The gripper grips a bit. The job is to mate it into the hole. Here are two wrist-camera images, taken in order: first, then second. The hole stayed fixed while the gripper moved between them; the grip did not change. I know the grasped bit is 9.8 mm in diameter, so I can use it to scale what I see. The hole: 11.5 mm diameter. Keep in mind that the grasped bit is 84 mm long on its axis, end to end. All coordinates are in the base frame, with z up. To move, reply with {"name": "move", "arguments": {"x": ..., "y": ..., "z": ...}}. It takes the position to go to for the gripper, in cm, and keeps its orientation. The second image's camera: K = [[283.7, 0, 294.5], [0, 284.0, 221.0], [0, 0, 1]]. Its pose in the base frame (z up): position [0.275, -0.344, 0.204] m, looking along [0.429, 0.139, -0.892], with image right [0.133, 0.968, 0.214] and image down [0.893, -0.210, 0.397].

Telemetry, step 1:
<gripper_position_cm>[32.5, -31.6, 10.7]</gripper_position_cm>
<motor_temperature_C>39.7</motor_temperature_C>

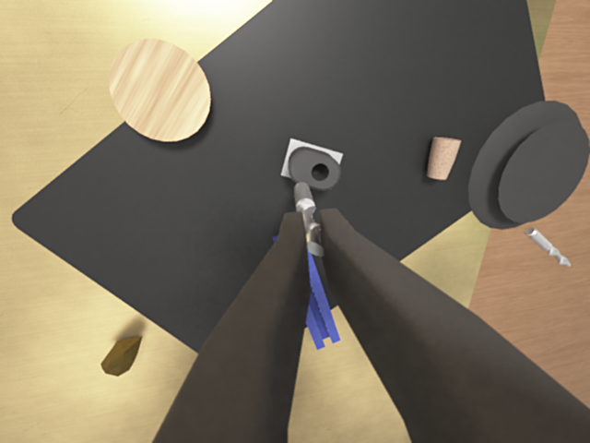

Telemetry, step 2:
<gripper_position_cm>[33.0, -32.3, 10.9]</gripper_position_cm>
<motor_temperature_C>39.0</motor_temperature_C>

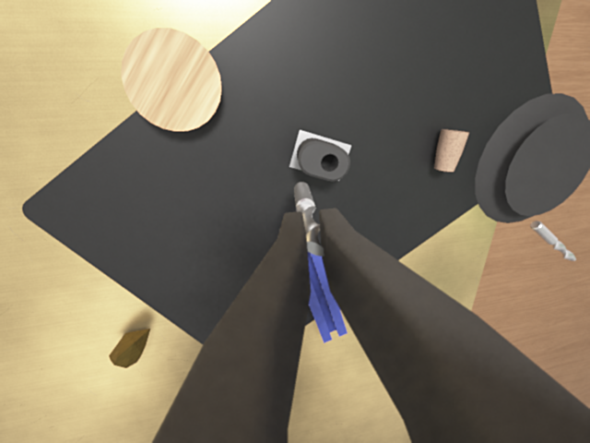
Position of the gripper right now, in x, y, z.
[33.0, -32.3, 10.9]
